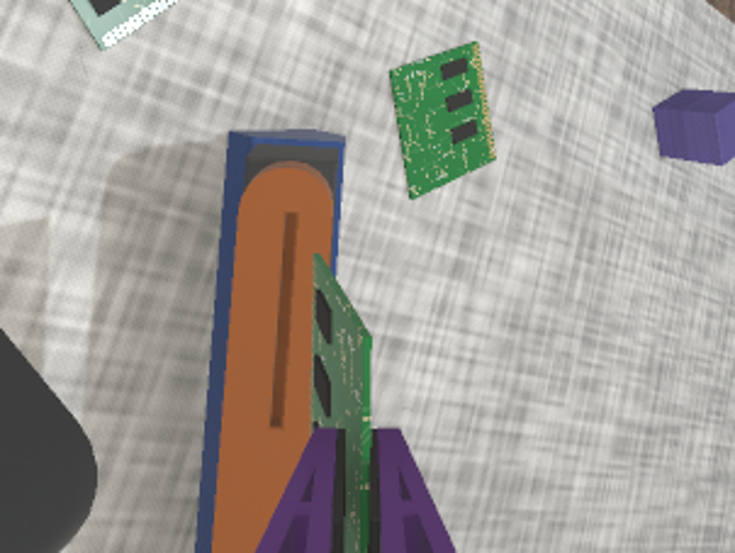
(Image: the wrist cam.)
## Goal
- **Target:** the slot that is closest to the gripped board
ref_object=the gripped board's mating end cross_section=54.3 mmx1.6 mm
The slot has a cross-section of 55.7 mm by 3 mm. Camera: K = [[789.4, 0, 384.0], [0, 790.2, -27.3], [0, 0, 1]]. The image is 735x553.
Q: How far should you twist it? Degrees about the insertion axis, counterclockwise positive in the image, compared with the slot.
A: -3
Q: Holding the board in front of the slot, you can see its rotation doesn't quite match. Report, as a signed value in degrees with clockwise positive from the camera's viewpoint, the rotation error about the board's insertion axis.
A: -3 degrees
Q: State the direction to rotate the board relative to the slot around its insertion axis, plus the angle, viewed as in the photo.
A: clockwise, 3°
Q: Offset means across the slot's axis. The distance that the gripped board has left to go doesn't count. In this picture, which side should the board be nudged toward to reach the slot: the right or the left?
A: It should be nudged toward the left.
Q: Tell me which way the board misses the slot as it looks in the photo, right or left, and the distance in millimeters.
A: Right, 9.7 millimeters
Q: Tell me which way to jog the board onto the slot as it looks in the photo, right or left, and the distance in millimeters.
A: Left, 9.7 millimeters
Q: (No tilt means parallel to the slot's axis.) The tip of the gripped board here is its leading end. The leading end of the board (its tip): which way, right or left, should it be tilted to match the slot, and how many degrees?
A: Right, 12°
